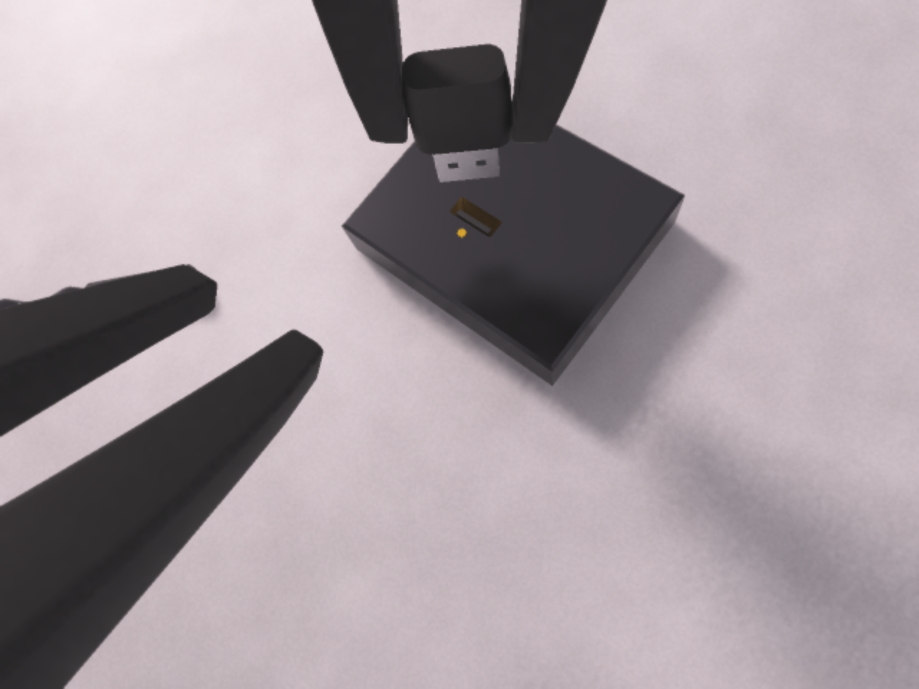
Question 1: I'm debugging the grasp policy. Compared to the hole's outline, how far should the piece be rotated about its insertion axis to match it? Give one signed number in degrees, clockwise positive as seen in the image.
41°
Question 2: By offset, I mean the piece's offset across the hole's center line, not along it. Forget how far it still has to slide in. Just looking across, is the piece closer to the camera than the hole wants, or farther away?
closer
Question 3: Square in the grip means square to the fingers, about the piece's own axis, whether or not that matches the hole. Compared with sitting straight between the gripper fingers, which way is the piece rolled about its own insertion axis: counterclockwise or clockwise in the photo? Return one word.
counterclockwise
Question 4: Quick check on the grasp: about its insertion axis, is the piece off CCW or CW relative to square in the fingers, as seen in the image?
CCW
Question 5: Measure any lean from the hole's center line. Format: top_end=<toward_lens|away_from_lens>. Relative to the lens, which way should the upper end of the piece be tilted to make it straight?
top_end=away_from_lens
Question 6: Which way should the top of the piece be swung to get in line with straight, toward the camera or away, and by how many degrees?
Away from the camera, 2°
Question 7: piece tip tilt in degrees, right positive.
-2
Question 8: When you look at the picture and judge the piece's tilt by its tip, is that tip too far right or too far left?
The tip is too far left.
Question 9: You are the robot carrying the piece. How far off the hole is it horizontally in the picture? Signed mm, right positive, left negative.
+0.9 mm
